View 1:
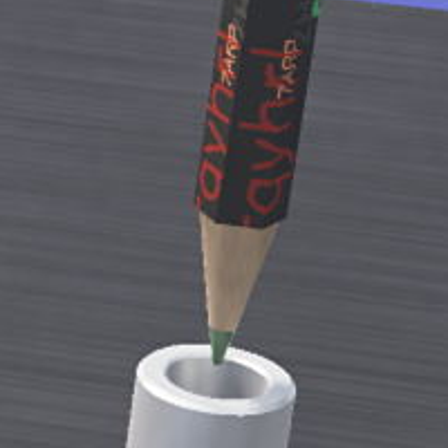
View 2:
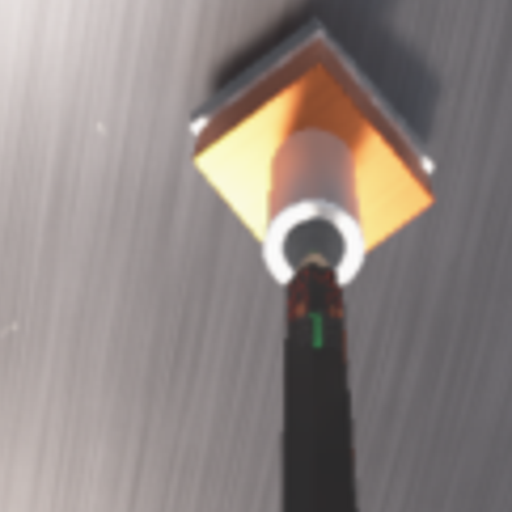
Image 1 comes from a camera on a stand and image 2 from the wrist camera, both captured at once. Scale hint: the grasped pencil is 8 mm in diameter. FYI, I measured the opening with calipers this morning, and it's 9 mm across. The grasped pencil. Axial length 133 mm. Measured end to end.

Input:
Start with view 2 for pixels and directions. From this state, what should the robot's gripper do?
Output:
It's lined up and straight, so push it straight in.
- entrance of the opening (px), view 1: (217, 376)
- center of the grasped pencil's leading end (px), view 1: (216, 363)
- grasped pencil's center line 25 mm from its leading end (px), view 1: (258, 91)
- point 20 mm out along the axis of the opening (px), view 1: (249, 159)
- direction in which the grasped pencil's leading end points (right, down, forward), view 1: [-0.16, 0.93, 0.34]
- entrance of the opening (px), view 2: (314, 248)
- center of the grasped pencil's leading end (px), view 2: (313, 252)
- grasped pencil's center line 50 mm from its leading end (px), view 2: (317, 407)
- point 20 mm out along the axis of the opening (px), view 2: (315, 301)
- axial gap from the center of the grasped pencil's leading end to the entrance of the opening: 1.1 mm
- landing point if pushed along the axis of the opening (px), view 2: (313, 249)
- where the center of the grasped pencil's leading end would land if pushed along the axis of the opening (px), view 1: (215, 375)
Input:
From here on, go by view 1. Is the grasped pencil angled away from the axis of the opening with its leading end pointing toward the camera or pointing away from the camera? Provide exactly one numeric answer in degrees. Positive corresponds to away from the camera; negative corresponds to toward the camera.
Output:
0
